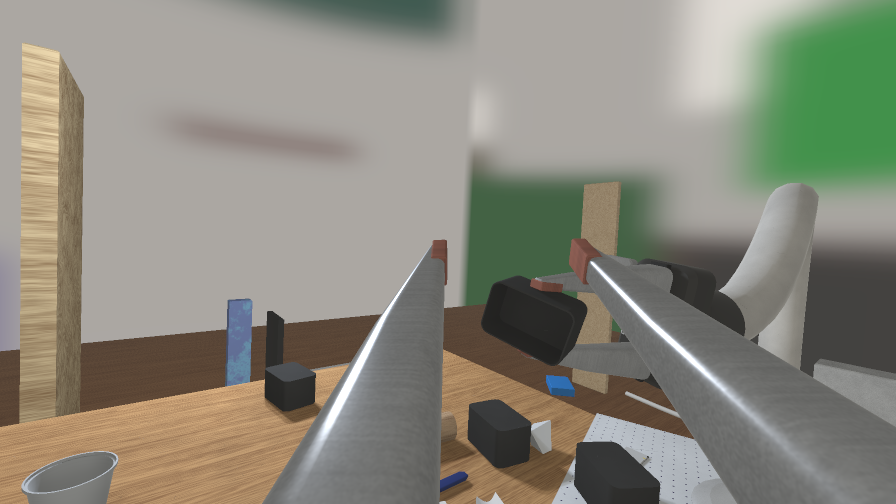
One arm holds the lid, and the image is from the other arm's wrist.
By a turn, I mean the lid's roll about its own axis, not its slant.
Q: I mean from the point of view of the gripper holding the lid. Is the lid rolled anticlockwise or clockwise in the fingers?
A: Anticlockwise

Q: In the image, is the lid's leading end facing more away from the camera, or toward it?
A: Toward

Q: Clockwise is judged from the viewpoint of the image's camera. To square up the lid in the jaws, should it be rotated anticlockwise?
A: Yes

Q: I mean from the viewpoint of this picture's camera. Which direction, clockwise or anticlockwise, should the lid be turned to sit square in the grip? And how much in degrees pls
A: 8 degrees anticlockwise

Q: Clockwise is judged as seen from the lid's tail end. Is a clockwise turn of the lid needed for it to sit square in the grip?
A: Yes
